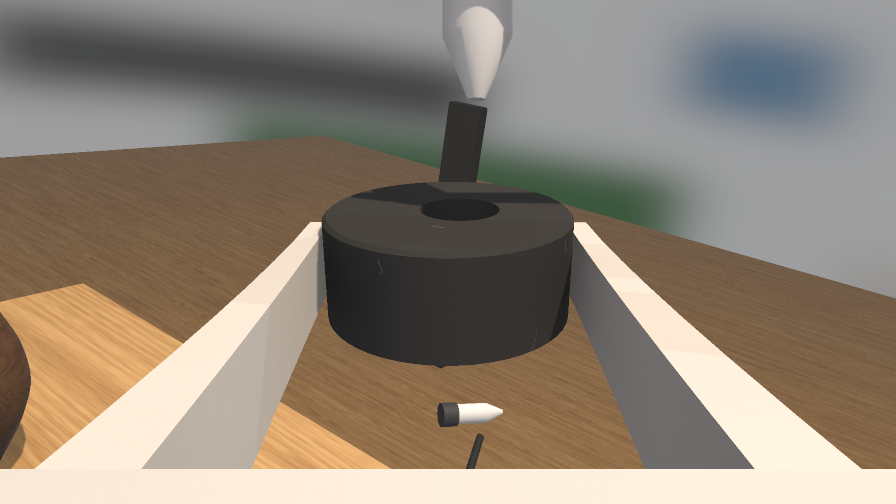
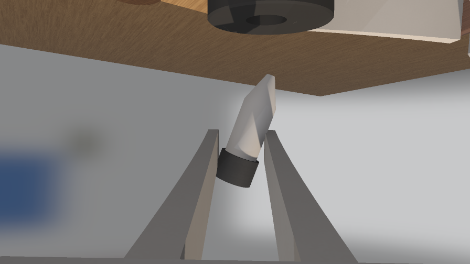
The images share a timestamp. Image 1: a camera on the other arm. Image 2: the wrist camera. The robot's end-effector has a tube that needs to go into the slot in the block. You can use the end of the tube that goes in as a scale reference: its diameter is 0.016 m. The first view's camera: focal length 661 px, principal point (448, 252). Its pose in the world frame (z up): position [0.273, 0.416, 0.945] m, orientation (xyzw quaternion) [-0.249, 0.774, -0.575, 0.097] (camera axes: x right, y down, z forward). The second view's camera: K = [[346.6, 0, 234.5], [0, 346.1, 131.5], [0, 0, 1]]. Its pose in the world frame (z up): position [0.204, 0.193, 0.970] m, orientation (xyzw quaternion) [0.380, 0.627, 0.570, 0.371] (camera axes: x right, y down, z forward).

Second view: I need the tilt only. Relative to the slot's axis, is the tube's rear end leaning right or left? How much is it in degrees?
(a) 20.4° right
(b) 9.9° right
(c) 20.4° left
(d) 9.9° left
c

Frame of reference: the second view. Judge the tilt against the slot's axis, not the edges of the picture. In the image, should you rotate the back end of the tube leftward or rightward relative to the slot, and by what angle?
Rightward, 20.4°

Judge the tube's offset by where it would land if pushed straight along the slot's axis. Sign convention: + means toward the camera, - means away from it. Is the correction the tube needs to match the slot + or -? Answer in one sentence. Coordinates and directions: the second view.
The correction is -.

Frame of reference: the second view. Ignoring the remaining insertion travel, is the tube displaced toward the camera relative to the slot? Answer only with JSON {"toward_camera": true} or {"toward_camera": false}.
{"toward_camera": true}
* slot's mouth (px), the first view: (459, 209)
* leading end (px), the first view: (476, 99)
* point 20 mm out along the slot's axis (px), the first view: (459, 127)
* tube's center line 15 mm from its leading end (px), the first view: (477, 33)
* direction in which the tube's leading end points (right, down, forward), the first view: [-0.01, 1.00, -0.01]
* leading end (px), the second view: (270, 75)
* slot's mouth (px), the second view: (266, 20)
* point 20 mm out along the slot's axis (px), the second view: (265, 62)
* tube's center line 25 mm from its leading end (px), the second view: (252, 124)
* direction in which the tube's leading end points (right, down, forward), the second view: [0.35, -0.93, -0.07]
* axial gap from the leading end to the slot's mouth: 26.7 mm
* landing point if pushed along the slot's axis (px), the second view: (271, 18)
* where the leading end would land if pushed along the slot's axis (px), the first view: (475, 211)

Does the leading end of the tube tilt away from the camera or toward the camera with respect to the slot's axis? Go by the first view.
toward

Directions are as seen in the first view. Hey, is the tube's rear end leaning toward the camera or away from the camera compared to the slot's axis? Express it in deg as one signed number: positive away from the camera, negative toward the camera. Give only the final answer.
20.4
